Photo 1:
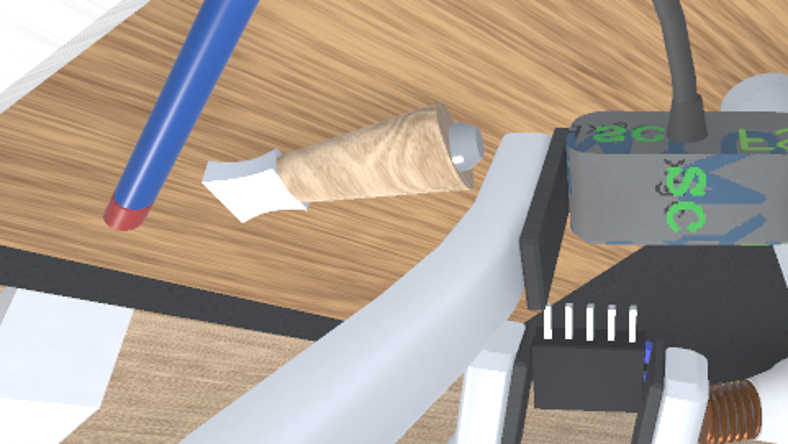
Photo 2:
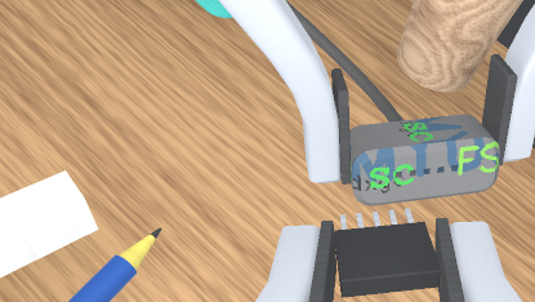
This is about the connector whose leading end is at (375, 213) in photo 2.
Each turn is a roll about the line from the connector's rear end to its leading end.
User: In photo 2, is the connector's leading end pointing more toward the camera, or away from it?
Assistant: Away
